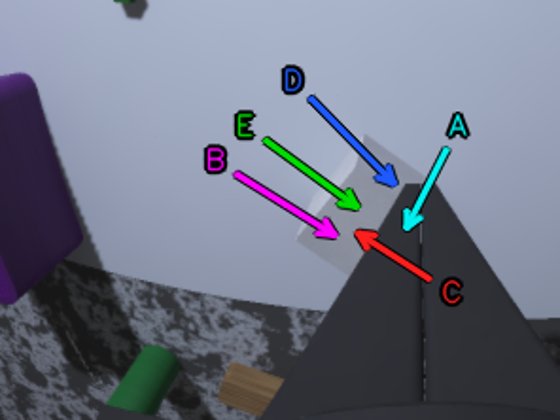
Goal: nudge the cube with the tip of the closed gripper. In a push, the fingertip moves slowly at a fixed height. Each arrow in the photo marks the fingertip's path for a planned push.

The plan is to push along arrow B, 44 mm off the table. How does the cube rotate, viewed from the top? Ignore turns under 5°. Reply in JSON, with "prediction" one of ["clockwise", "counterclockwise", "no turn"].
{"prediction": "counterclockwise"}
